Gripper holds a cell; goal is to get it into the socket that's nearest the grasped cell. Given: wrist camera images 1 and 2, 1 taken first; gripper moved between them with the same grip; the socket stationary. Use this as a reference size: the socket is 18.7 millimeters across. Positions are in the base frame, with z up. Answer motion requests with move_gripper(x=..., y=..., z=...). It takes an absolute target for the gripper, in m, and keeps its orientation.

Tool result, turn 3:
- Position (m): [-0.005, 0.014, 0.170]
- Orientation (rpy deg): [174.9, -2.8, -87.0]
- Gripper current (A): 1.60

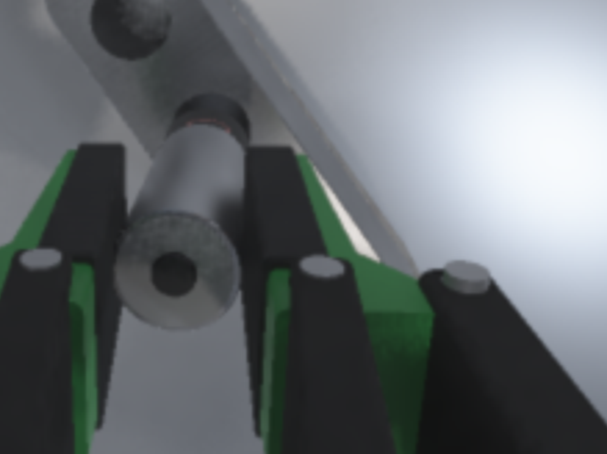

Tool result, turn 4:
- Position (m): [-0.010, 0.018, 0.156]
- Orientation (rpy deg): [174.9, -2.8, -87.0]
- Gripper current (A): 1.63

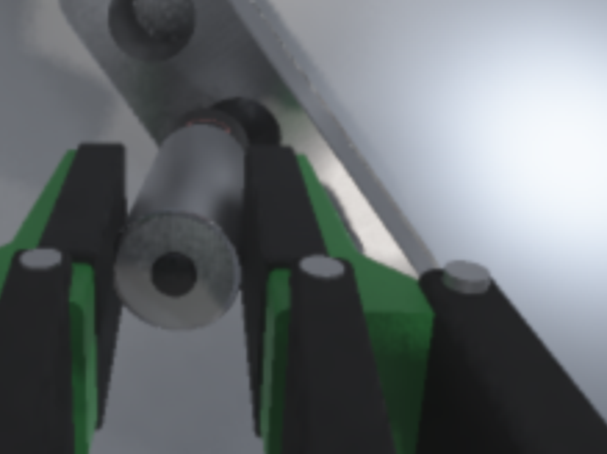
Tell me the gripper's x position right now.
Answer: -0.010 m

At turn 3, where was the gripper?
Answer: [-0.005, 0.014, 0.170]

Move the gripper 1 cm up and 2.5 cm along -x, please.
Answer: move_gripper(x=-0.035, y=0.018, z=0.166)
